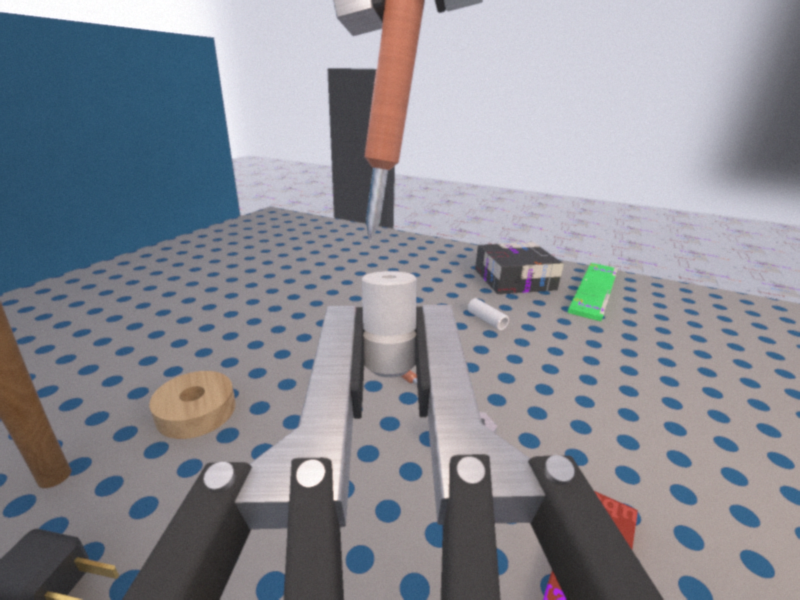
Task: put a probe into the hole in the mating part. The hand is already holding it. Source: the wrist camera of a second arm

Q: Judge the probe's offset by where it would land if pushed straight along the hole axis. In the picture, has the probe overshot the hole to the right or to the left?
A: It has overshot to the left.
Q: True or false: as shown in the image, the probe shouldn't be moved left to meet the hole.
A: True
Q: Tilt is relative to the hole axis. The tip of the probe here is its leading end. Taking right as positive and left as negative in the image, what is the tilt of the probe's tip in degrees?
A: -10°
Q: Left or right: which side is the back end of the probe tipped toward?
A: Right
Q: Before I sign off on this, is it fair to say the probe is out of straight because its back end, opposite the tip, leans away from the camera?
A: No
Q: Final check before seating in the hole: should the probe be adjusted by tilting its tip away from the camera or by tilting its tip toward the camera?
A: It should be adjusted by tilting its tip 3° toward the camera.
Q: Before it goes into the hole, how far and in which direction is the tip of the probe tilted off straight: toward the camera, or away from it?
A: 3° away from the camera
